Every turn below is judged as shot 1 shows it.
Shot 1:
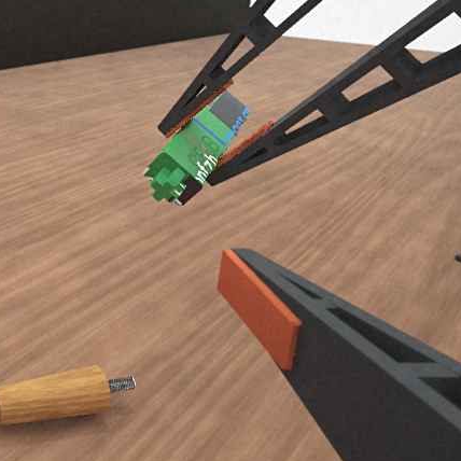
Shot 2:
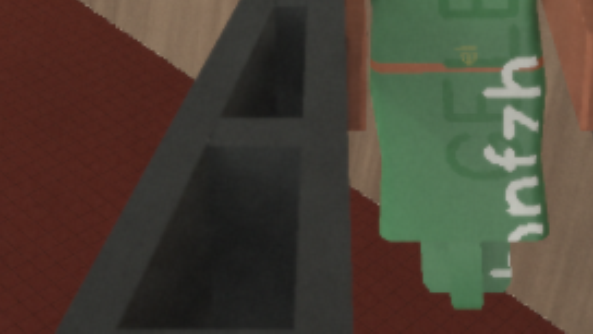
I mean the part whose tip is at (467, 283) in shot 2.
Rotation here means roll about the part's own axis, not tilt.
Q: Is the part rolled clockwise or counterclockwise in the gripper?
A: counterclockwise
